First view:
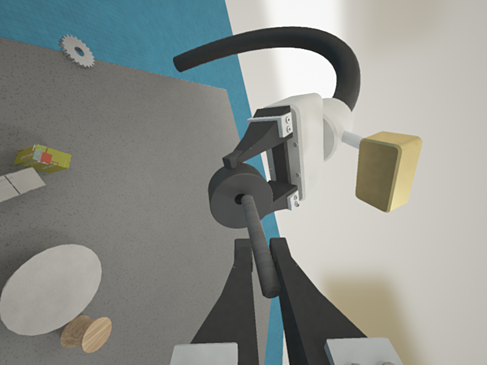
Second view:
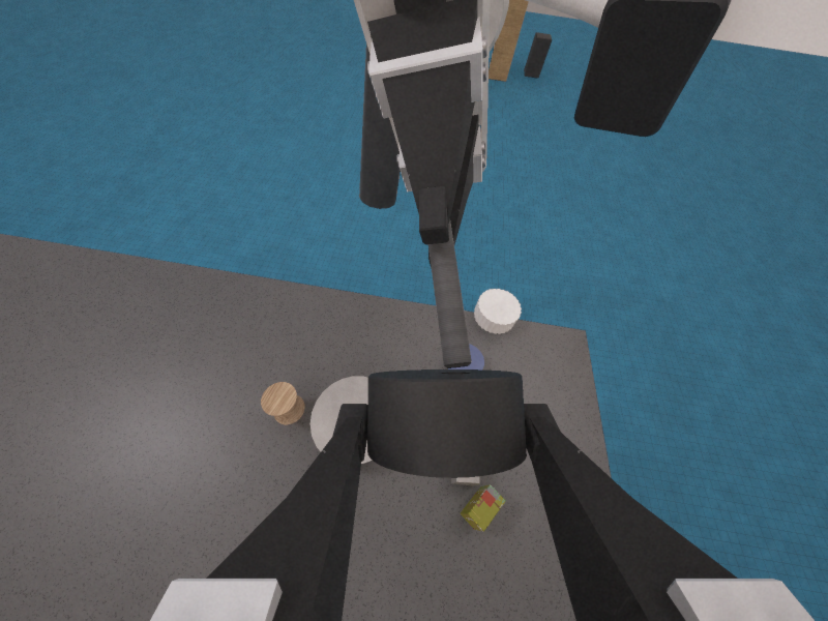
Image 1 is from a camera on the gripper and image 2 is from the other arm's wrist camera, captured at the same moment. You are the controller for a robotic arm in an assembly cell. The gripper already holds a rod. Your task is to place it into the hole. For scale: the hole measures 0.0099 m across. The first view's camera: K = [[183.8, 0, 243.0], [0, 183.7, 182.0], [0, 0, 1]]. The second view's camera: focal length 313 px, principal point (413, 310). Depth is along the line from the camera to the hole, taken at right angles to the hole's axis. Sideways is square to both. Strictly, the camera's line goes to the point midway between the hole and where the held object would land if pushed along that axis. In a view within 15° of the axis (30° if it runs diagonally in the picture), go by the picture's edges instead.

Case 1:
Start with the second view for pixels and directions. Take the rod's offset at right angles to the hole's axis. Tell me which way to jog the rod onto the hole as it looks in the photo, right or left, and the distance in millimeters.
Left, 0.9 millimeters

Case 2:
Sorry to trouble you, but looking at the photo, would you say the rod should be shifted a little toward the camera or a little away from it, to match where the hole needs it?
away

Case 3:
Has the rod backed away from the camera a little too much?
No

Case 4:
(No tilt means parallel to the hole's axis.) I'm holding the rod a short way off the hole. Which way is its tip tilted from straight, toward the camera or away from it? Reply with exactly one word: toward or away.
toward

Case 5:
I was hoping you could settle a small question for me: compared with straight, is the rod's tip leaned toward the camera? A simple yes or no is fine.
Yes

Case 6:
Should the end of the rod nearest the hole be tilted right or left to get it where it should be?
left

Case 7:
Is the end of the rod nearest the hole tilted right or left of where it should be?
right

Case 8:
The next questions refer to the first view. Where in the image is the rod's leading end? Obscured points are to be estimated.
(246, 198)

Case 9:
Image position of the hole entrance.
(240, 199)

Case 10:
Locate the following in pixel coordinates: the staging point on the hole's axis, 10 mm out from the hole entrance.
(243, 206)

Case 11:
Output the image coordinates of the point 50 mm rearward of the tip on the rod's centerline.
(262, 256)

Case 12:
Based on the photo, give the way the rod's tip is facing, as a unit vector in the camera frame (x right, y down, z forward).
[-0.15, -0.54, 0.83]

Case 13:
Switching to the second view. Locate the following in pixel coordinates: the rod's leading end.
(458, 367)

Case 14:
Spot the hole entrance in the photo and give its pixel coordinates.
(455, 373)

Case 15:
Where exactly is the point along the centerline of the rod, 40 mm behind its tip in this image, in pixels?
(442, 253)

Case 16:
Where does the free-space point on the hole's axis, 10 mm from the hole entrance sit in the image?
(454, 343)

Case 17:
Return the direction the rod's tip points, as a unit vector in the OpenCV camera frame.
[0.11, 0.97, -0.23]

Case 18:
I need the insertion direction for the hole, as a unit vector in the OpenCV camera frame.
[0.01, 0.99, -0.13]

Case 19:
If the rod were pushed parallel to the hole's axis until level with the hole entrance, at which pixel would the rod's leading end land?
(458, 373)

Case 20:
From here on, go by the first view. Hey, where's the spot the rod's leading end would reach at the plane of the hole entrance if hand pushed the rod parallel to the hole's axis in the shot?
(246, 197)
